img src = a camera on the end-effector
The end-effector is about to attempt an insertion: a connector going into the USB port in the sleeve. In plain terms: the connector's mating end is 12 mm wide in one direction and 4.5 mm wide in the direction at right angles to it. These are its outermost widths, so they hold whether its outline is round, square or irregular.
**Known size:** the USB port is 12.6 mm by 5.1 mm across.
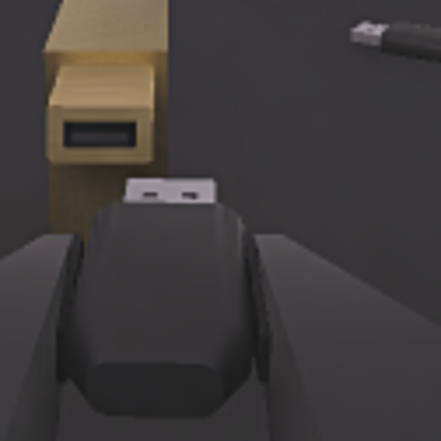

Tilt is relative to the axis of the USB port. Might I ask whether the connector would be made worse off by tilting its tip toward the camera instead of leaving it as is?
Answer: No

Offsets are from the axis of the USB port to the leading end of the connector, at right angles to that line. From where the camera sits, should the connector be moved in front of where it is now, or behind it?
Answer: behind

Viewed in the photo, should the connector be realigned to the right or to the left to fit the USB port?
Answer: Left

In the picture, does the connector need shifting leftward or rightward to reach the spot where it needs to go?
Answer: It needs shifting leftward.

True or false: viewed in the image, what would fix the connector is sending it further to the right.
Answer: False

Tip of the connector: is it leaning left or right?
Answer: Right.

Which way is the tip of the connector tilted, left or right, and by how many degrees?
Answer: Right, 3 degrees
